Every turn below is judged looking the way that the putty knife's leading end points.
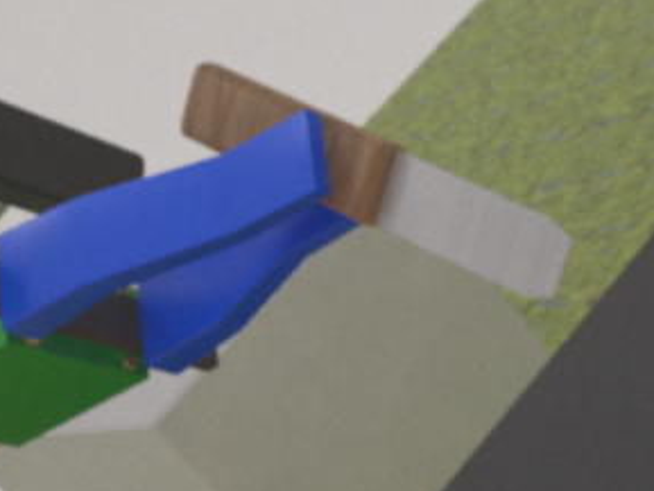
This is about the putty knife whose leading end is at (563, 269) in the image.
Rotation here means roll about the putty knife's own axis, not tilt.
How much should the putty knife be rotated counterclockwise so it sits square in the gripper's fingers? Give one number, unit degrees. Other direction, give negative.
9

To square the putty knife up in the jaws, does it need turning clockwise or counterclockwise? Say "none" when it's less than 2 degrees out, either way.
counterclockwise
